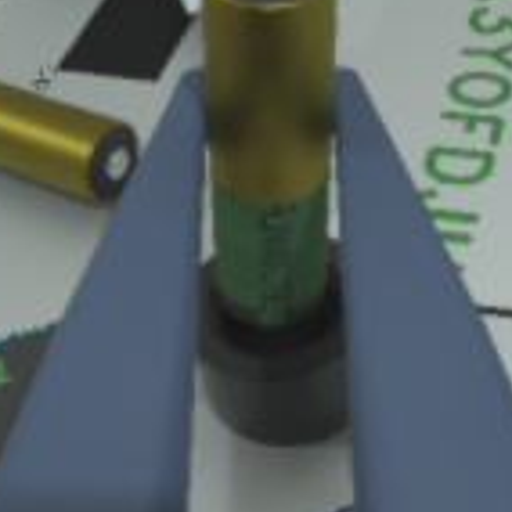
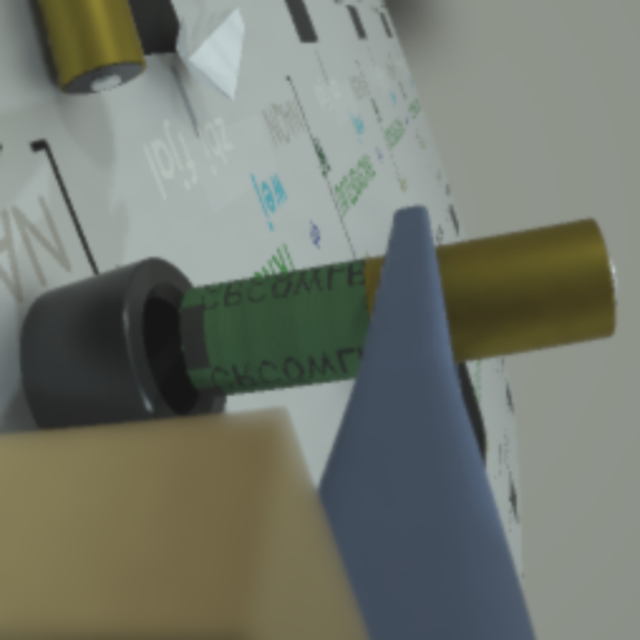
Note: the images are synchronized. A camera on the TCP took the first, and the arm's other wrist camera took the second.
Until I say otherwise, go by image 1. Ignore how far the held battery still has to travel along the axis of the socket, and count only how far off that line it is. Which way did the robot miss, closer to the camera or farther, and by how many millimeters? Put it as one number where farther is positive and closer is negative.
+0.9 mm
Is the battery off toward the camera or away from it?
away
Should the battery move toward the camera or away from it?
toward
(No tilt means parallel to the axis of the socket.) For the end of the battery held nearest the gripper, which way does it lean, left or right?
right
